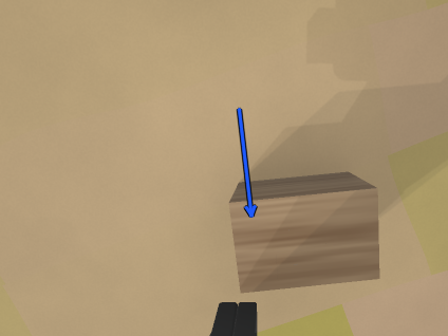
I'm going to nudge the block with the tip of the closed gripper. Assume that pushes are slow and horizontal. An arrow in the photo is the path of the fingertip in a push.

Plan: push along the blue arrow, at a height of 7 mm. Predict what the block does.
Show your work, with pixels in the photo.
The push goes from (239, 109) to (251, 215).
In the photo, it goes mostly down.
The center of mass is at (301, 224). Projected to the push's height, it's at (298, 217).
The push's line passes left of the center of mass.
Pushing down, left of the center of mass, turns it counterclockwise.
Answer: It slides, and turns counterclockwise by about 35° (seen from above).
